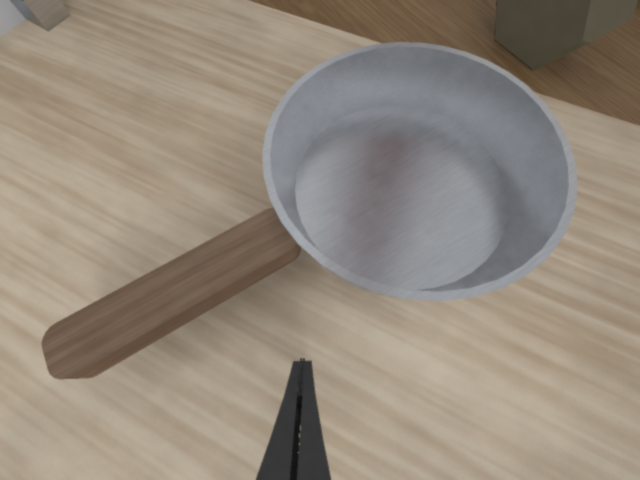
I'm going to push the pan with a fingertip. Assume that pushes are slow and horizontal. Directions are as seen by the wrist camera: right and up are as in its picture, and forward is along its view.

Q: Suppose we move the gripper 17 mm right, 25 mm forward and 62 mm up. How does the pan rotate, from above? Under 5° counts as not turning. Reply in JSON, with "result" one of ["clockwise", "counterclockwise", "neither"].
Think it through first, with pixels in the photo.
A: The push goes from (303, 372) to (340, 226).
In the photo, it goes mostly up.
The center of mass is at (390, 185).
The push's line passes left of the center of mass.
Pushing up, left of the center of mass, turns it clockwise.
Answer: {"result": "clockwise"}
